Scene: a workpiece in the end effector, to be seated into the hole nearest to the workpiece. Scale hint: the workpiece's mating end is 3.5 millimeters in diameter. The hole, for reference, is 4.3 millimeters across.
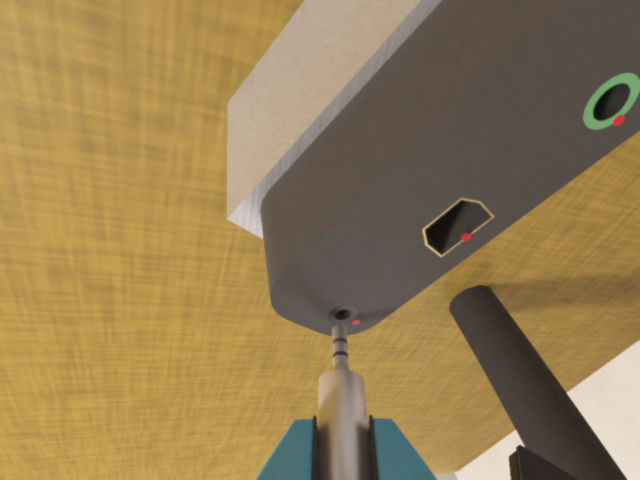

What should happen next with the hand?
Swing the workpiece's tail end 12° right, pivoting on its tip. Shift the workpiece 2 mm right and 2 mm closer to the camera. Then guide it straight in.

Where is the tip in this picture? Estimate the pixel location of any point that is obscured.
[339, 327]

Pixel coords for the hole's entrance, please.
[342, 314]

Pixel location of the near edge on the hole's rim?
[341, 309]

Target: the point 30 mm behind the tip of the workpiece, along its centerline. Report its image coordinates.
[344, 463]

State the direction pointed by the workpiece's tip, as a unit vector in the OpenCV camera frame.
[0.01, -0.67, 0.75]

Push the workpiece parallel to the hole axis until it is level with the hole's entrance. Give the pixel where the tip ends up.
[337, 320]

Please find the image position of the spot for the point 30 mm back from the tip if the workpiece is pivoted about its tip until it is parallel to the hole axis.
[377, 458]
